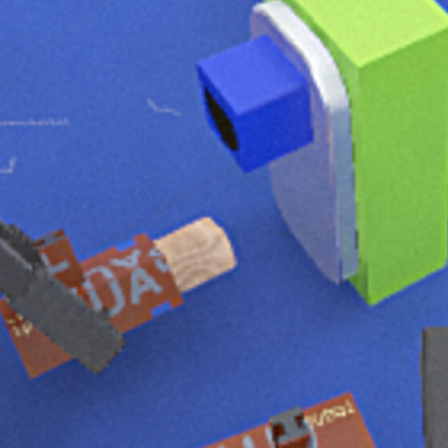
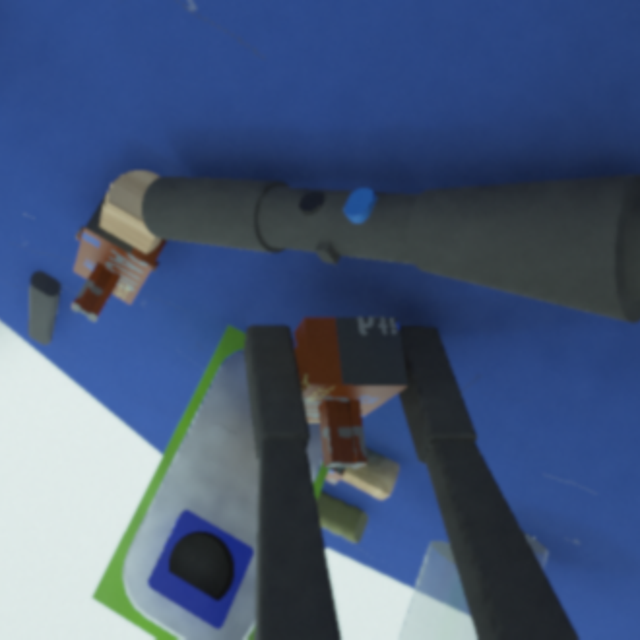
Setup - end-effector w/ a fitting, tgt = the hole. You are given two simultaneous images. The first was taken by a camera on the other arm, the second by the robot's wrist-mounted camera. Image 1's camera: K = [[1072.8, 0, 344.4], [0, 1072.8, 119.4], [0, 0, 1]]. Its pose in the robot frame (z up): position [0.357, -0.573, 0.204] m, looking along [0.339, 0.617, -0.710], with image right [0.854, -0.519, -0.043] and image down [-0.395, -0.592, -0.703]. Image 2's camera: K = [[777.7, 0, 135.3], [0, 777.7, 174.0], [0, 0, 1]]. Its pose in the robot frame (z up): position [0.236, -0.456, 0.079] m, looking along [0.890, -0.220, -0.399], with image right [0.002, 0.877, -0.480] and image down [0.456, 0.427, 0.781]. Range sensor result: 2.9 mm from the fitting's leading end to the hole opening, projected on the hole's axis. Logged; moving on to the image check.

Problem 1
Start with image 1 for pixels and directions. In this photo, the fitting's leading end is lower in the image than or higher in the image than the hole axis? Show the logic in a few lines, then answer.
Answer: Leading end at [221, 238], hole at [221, 118]
Gap along the axis ≈ 2.9 mm
Pushed straight in, it lands at [233, 232]
Its miss has a component of 108.1 px toward the bottom of the picture
Scale that way ≈ 5.32 px/mm
Offset = 108.1 / 5.32 = 20.3 mm
Answer: lower
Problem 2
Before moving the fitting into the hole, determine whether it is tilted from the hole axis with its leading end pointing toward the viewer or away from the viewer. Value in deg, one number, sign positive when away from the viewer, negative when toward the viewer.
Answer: 0
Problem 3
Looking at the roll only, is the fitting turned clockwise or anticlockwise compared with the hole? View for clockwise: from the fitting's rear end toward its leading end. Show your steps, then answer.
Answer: Across its leading end, its midline runs from [213, 218] to [228, 258]
Matched to the hole, that would run from [218, 224] to [224, 253]
So it's rolled about 28° anticlockwise
Answer: anticlockwise
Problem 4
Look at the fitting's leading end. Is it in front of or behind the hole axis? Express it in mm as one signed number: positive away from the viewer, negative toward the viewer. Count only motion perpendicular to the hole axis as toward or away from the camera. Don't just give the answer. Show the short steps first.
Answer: Leading end at [221, 238], hole at [221, 118]
Gap along the axis ≈ 2.9 mm
Pushed straight in, it lands at [233, 232]
Its miss has a component of 36.4 px away from the viewer
Scale that way ≈ 1.19 px/mm
Offset = 36.4 / 1.19 = 30.6 mm
Answer: 30.6
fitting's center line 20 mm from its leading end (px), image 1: [129, 283]
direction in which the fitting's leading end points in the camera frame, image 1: [0.86, -0.40, 0.33]
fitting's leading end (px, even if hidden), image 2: [301, 405]
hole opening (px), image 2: [201, 567]
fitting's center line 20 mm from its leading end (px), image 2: [322, 383]
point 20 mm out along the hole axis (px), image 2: [210, 566]
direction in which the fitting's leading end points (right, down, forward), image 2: [0.00, 0.46, 0.89]
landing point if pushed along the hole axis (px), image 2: [298, 407]
